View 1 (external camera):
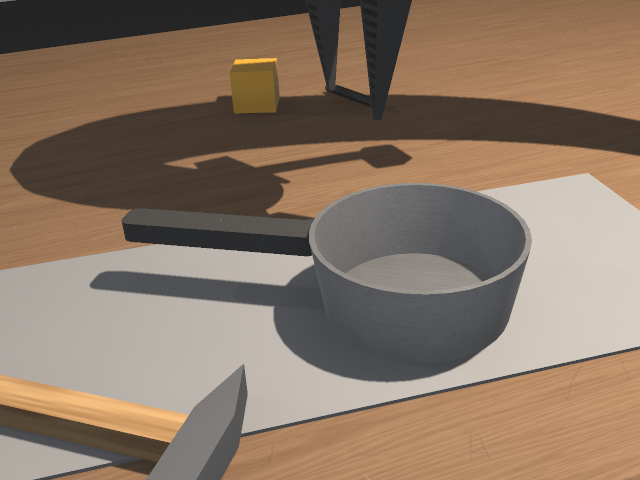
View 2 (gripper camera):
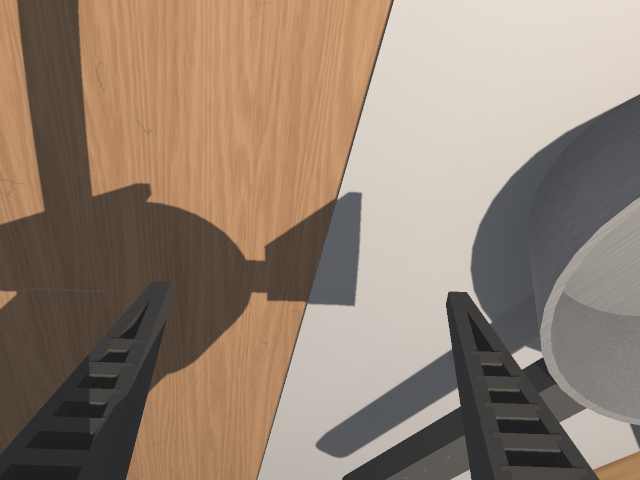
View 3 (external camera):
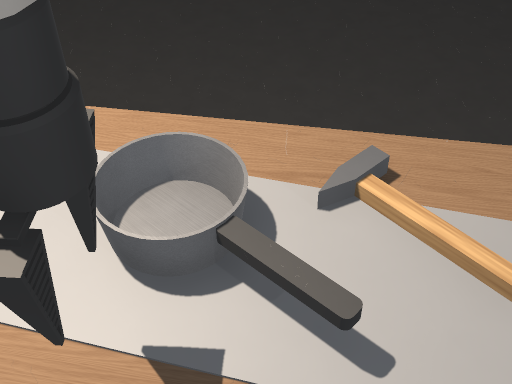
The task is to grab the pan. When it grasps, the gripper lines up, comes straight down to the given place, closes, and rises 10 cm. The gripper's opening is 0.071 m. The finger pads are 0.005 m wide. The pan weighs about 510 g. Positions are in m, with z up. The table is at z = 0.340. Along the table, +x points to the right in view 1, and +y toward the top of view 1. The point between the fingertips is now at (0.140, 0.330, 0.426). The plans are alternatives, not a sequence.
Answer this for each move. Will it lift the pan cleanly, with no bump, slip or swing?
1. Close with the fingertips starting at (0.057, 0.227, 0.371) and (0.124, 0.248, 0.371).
No.
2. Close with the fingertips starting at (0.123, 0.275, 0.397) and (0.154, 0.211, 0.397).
No.
